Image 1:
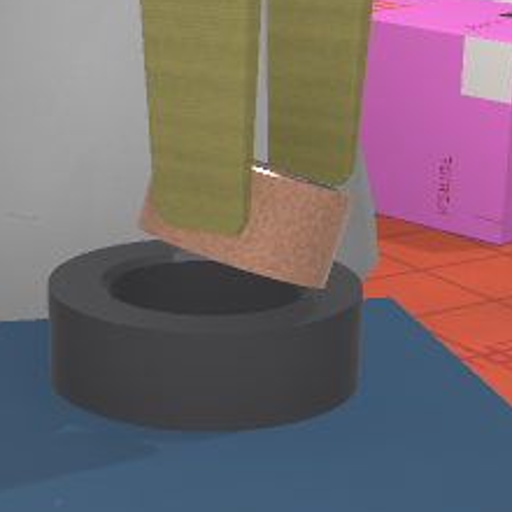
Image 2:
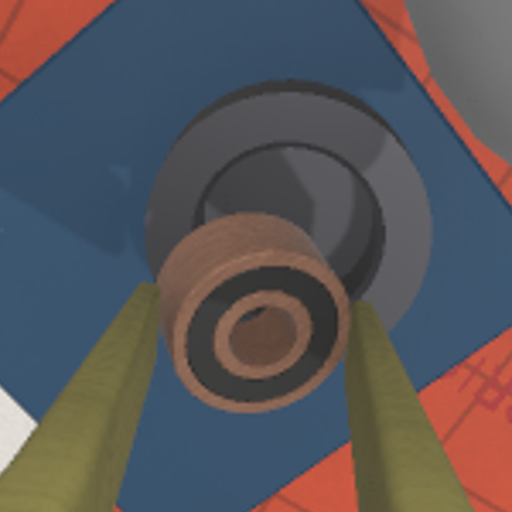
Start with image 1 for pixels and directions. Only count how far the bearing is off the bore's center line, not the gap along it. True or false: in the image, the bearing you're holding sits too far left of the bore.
False
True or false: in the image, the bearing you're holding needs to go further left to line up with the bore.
True
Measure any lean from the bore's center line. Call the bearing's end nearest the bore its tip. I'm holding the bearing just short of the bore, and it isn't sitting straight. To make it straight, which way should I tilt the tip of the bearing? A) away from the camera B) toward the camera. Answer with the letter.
A
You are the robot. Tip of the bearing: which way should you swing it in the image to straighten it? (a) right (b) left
a
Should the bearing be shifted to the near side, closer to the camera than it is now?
No
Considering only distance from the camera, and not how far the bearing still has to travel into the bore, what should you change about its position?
Move it farther from the camera
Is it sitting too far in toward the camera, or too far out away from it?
Too far in toward the camera
